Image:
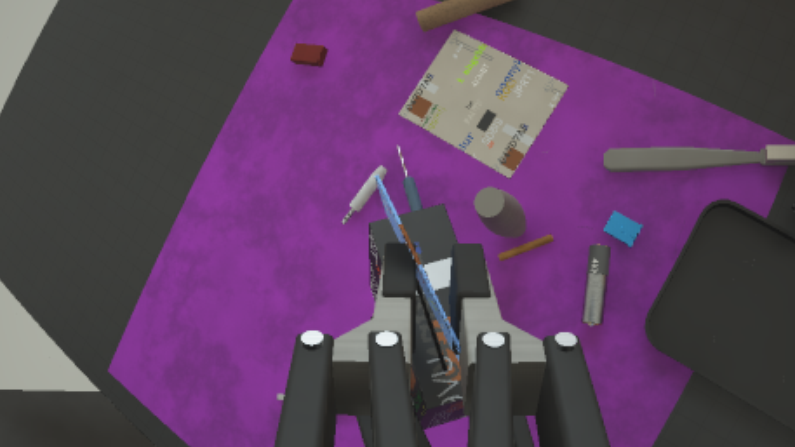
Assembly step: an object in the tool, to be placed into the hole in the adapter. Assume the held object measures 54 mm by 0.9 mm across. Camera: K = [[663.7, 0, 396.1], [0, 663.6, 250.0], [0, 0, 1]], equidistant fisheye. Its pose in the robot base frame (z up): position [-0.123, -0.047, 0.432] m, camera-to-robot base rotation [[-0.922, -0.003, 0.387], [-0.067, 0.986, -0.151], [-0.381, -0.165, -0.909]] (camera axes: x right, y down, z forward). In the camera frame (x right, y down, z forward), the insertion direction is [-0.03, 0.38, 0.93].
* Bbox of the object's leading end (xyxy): [387, 214, 450, 343]
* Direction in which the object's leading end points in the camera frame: [0.01, 0.04, 1.00]
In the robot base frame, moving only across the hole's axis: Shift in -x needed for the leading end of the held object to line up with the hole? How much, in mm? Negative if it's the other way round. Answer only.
3.4
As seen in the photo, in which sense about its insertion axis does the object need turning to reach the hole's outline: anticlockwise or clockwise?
clockwise
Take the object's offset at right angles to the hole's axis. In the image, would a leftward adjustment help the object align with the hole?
No
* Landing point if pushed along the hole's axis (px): (415, 295)
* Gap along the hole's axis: 18.1 mm
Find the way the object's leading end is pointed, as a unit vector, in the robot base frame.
[0.38, -0.11, -0.92]
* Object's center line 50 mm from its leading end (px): (422, 279)
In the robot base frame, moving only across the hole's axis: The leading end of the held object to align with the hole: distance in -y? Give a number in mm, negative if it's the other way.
-3.5
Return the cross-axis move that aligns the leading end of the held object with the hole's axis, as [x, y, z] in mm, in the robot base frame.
[-3.4, 3.5, -0.5]
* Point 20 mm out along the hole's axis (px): (428, 287)
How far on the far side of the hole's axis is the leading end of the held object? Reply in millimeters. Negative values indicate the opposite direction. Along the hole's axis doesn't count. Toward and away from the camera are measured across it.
3.1
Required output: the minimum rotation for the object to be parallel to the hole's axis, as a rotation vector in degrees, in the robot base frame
[18, -1, 8]
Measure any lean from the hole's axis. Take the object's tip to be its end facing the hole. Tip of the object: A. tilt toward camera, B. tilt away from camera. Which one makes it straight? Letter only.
A
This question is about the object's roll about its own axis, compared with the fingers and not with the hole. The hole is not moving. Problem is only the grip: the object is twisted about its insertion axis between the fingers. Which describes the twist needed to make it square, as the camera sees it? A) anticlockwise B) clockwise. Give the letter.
B
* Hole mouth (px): (424, 304)
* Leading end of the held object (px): (418, 279)
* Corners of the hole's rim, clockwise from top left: (402, 244), (405, 243), (446, 367), (443, 368)
